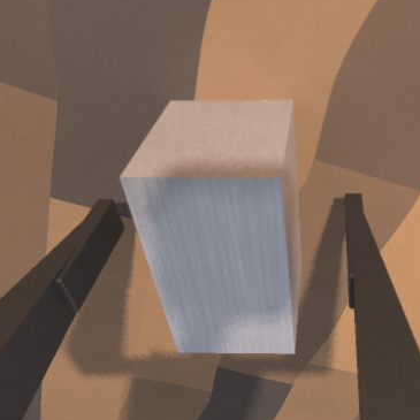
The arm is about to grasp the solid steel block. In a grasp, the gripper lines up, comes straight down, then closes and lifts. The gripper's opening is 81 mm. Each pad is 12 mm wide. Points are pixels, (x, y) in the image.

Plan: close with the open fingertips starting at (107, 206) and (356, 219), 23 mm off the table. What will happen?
It's held firmly, and lifts cleanly.
